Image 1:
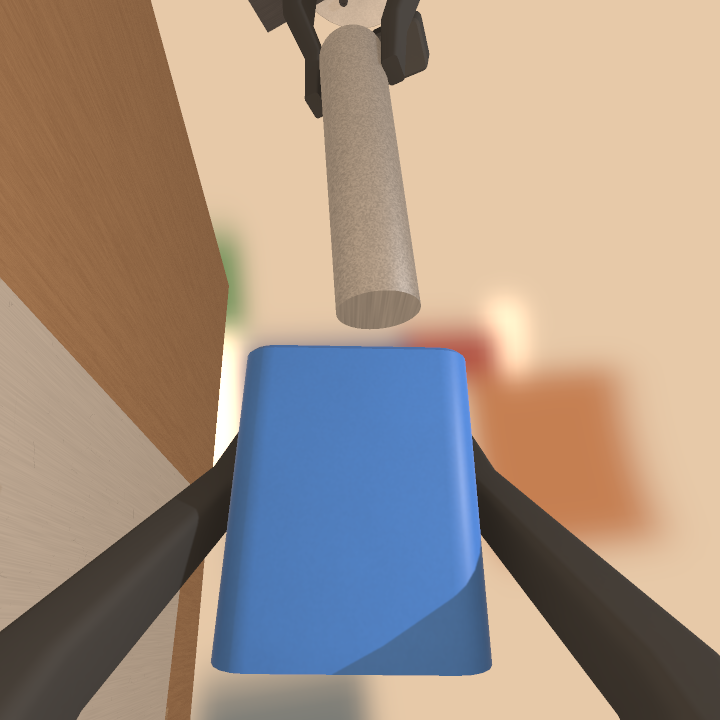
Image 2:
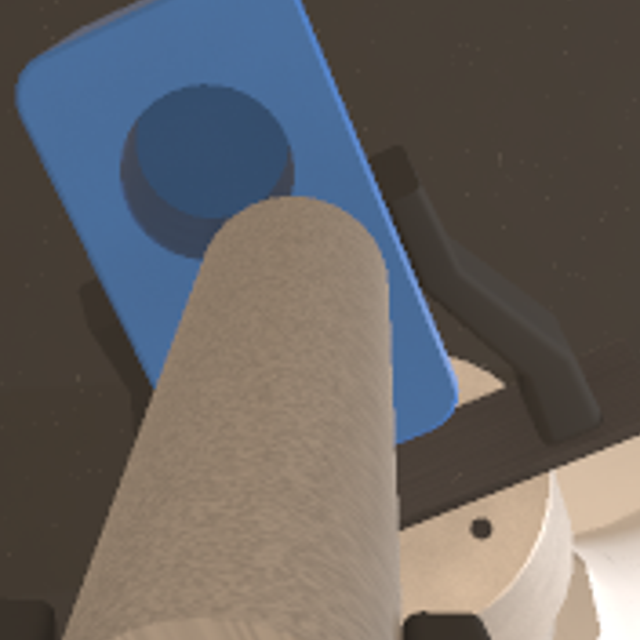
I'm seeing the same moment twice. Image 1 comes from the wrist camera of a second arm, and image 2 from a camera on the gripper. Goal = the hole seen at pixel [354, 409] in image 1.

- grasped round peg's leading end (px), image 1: [378, 311]
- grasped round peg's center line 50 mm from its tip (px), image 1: [365, 190]
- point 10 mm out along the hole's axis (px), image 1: [355, 382]
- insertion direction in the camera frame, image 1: [-0.01, 0.93, -0.36]
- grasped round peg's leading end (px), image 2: [293, 289]
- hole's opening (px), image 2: [207, 174]
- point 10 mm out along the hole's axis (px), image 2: [205, 184]
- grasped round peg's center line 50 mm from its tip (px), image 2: [272, 418]
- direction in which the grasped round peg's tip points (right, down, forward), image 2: [0.08, -0.40, 0.91]
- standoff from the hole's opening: 2.91 cm
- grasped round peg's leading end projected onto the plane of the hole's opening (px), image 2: [288, 247]
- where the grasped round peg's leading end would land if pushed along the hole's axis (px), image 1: [378, 397]

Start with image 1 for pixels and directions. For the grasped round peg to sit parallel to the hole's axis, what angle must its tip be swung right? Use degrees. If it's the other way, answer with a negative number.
-5

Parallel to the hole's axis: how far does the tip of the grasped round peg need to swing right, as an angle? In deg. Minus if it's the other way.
-5

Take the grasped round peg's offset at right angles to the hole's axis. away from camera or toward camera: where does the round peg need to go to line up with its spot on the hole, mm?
away from camera, 16.3 mm

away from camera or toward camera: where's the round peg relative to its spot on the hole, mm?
toward camera, 16.3 mm

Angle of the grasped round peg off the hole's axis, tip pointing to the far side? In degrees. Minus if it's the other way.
1

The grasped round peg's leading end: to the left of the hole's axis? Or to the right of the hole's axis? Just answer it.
right

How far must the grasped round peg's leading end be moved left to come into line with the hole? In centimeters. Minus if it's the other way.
0.78
